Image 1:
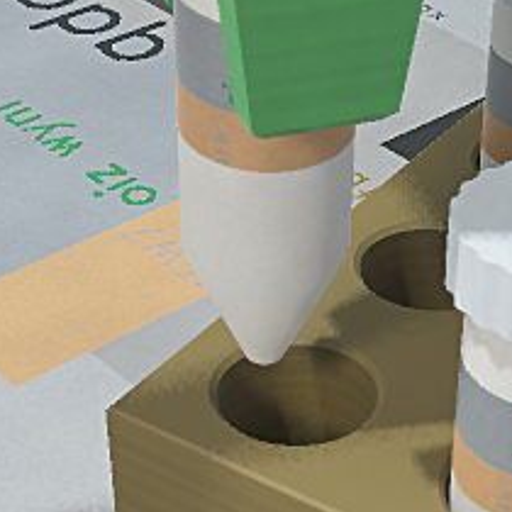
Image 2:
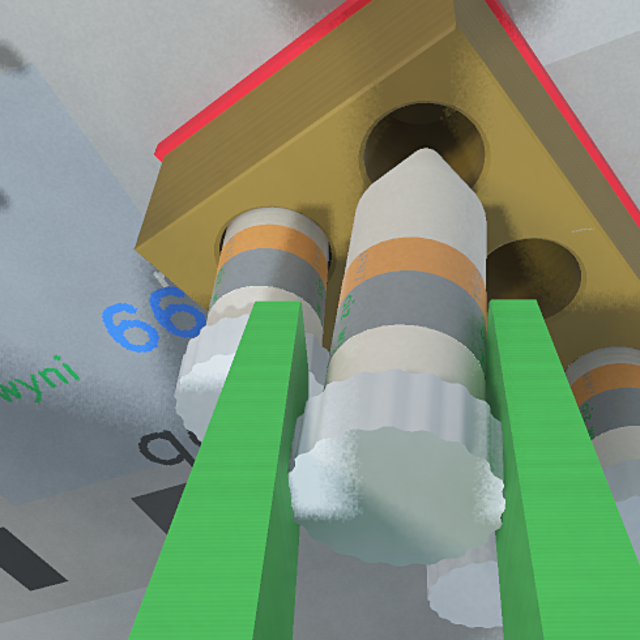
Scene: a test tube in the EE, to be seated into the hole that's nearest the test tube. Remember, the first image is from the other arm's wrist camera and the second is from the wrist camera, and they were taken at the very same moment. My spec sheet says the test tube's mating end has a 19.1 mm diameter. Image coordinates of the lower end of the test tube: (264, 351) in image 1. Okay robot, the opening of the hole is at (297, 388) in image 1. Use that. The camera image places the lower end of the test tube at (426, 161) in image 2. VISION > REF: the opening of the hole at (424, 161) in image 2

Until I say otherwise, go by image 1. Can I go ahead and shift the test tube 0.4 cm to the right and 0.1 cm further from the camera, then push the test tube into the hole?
No. Tilt the test tube's tail end 4° further from the camera, pivoting on its tip. Then make that move, and guide it straight in.
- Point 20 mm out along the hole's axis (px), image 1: (297, 255)
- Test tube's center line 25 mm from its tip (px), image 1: (266, 183)
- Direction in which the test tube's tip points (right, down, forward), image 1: [-0.07, 0.73, 0.68]
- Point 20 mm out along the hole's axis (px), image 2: (428, 232)
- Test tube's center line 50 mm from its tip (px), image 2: (405, 385)
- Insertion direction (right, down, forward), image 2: [-0.01, -0.70, 0.71]
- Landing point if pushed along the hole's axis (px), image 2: (425, 138)
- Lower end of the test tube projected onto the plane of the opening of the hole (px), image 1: (265, 395)
